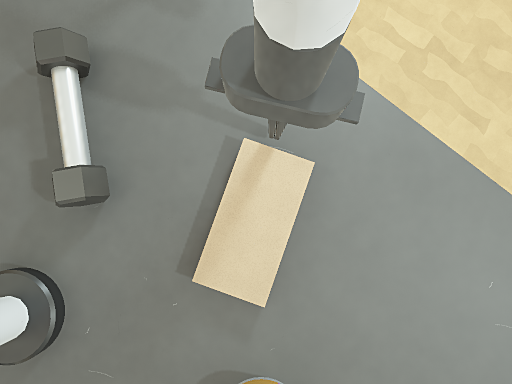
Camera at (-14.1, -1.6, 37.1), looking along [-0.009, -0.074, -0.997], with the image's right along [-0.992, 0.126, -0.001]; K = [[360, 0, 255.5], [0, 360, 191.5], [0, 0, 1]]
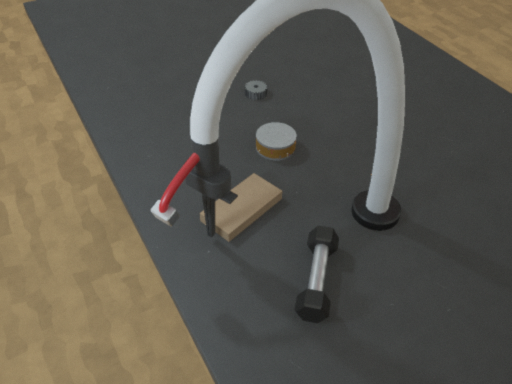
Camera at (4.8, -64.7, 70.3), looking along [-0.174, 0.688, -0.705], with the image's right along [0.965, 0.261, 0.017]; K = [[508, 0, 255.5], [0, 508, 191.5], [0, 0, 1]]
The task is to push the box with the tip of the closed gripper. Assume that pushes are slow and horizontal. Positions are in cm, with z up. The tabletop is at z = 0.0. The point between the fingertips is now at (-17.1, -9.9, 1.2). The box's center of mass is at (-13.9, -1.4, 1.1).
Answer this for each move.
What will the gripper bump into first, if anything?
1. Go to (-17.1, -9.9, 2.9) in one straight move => Nothing
